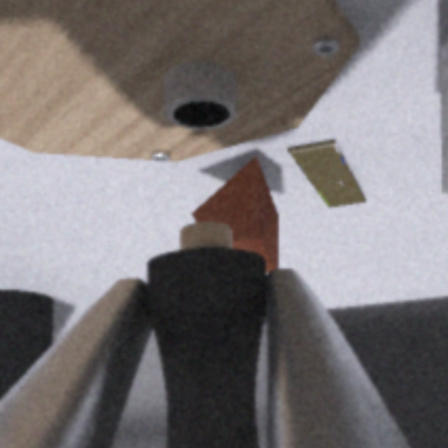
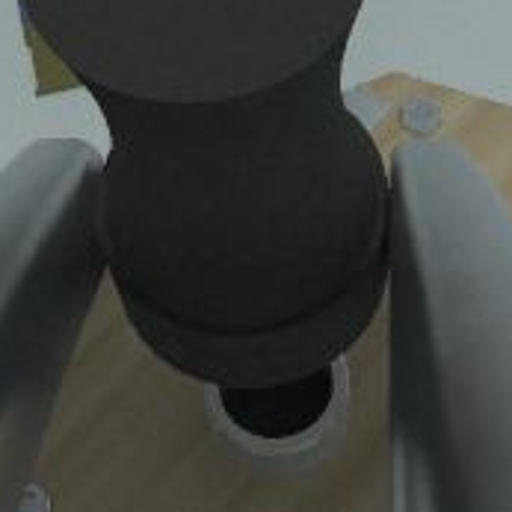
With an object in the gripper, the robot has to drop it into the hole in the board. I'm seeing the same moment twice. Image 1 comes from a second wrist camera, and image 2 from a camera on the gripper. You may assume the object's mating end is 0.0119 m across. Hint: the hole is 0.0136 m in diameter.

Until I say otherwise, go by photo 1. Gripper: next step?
It's lined up and straight, so guide it straight in.
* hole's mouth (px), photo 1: (201, 114)
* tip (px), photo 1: (205, 229)
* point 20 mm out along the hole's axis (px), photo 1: (204, 194)
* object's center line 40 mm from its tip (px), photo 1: (211, 409)
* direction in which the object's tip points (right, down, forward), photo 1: [-0.05, -0.97, 0.24]
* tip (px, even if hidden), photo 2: (258, 290)
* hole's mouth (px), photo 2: (276, 382)
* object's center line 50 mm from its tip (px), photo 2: (211, 32)
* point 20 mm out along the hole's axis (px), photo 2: (264, 320)
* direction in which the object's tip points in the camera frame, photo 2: [0.00, 0.47, 0.88]
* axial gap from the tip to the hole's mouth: 28.5 mm
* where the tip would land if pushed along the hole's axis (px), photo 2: (275, 383)
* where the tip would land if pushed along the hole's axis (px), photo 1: (201, 114)

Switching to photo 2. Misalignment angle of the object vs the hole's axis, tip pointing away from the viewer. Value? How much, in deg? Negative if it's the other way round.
0

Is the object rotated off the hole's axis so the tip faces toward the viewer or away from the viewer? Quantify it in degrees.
0°
